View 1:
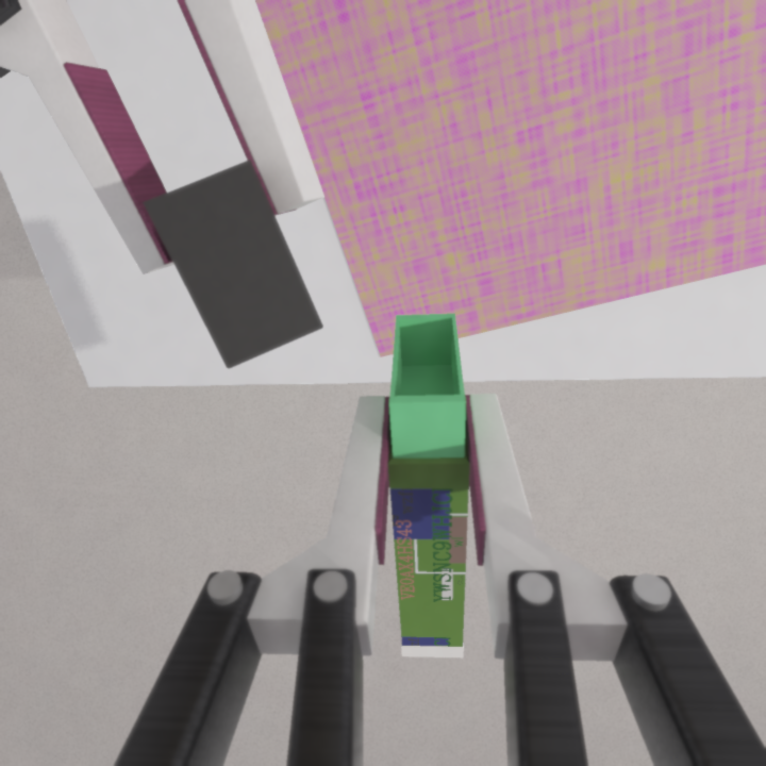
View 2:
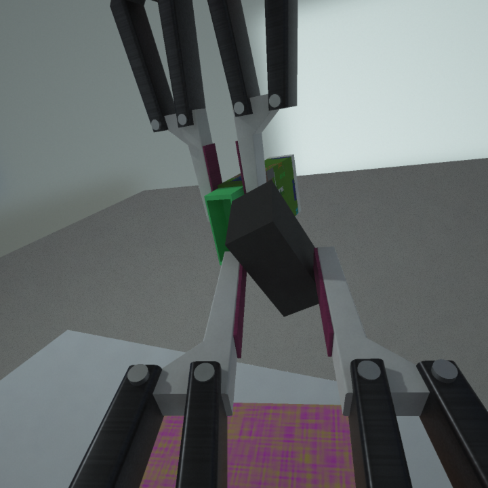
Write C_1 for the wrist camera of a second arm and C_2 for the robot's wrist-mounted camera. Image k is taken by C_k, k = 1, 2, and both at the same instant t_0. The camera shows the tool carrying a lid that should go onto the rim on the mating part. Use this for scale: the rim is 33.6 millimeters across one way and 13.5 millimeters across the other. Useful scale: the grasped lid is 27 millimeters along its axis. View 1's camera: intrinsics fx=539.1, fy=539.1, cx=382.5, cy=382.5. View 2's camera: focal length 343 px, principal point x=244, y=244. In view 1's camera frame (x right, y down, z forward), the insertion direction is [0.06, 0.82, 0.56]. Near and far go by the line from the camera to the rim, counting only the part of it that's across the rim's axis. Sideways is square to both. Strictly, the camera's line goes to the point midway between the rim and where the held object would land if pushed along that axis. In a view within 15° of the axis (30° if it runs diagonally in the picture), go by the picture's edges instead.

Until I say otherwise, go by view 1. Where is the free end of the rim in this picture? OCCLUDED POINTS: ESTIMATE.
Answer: x=426, y=352
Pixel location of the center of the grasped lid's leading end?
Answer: x=276, y=333
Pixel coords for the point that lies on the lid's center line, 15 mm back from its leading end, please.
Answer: x=241, y=258
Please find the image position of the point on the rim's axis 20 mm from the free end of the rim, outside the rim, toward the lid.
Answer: x=424, y=258
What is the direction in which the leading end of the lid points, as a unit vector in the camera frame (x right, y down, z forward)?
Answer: [0.37, 0.89, 0.28]
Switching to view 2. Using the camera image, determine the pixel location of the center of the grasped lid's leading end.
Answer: x=276, y=227
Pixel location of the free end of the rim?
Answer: x=225, y=231
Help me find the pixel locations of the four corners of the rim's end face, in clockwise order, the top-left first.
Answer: x=204, y=196, x=230, y=194, x=245, y=266, x=219, y=265
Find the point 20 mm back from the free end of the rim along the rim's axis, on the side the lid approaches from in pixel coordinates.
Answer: x=201, y=250
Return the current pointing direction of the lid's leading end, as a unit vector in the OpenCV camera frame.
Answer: [0.05, -0.60, 0.80]
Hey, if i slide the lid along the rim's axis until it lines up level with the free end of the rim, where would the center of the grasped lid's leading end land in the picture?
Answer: x=283, y=219
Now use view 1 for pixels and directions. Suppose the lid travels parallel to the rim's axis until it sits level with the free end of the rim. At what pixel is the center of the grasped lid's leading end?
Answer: x=283, y=368
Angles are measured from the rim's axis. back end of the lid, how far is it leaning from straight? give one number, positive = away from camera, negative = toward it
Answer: +18°
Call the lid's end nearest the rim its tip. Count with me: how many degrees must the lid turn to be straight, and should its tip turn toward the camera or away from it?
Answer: 18 degrees, away from the camera.
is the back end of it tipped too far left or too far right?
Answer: left
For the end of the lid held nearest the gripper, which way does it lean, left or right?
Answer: left
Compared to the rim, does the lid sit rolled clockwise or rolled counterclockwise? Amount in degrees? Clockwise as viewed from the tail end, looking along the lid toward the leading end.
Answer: 19° counterclockwise
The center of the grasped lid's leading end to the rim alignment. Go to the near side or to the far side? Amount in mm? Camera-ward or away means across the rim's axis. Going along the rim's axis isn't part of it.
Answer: 0.5 mm to the far side
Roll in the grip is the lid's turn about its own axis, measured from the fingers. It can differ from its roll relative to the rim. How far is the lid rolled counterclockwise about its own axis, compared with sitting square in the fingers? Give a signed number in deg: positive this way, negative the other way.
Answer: 27
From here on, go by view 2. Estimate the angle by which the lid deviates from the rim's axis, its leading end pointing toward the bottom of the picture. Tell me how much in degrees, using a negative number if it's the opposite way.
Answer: -23
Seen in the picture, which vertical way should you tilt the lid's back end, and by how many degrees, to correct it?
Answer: Up, 23°
